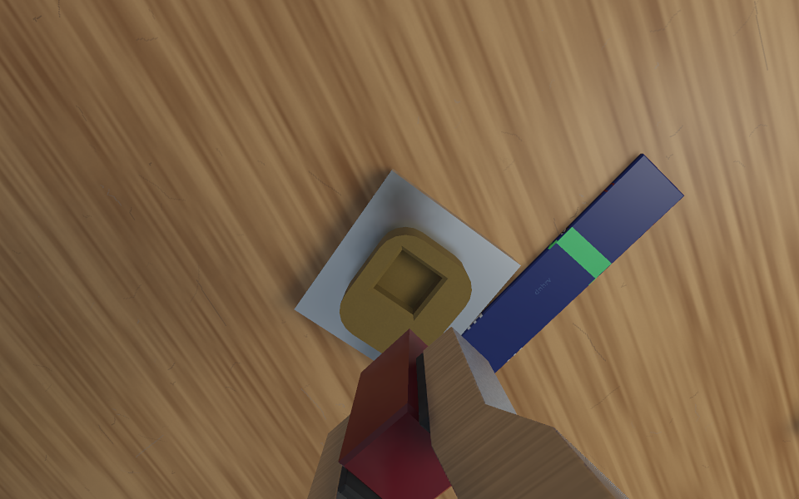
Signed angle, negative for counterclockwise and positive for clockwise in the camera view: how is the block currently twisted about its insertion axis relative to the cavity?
9°

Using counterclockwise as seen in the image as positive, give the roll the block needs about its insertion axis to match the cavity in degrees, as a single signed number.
9

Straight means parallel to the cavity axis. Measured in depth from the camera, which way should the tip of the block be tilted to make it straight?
Toward the camera
